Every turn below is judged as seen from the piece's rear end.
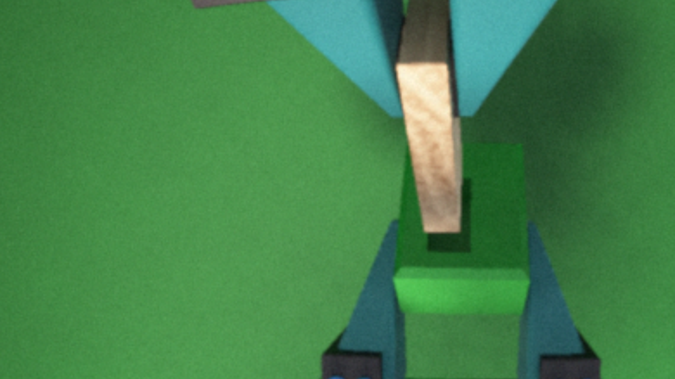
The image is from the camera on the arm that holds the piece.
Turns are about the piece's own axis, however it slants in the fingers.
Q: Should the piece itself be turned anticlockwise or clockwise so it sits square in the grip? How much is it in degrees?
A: 0°
